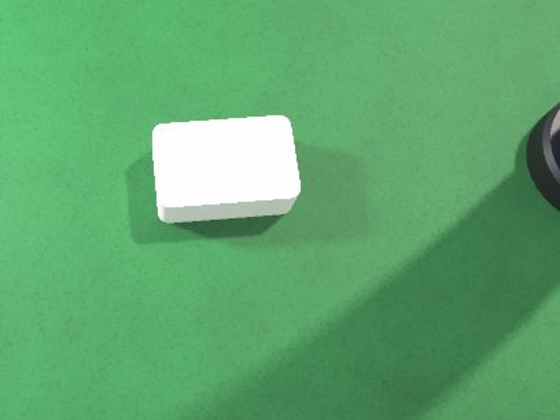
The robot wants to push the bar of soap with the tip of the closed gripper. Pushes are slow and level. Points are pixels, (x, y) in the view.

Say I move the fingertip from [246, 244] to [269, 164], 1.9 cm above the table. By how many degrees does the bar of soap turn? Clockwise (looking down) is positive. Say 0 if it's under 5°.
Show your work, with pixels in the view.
In the view, it goes mostly up.
The center of mass is at [223, 169]. Projected to the push's height, it's at [224, 165].
The push's line passes right of the center of mass.
Pushing up, right of the center of mass, turns it counterclockwise.
Answer: -36
